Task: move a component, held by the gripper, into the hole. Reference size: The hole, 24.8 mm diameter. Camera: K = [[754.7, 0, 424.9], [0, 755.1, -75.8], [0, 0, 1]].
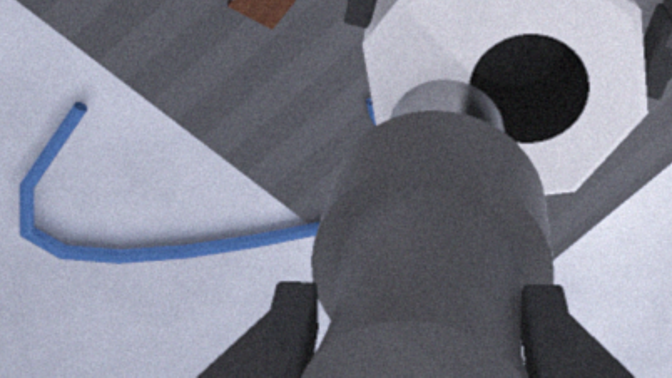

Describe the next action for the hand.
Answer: Tilt the component's rear end 4° right, pivoting on its leading end. Shift the component 18 mm right and 6 mm to the near side. Then slide it straight in.
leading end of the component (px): [446, 129]
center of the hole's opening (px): [529, 89]
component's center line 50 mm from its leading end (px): [427, 312]
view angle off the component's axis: 30°
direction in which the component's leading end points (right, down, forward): [0.08, -0.26, 0.96]
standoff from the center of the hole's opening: 1 mm
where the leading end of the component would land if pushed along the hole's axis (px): [445, 126]
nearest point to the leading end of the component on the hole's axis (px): [529, 92]
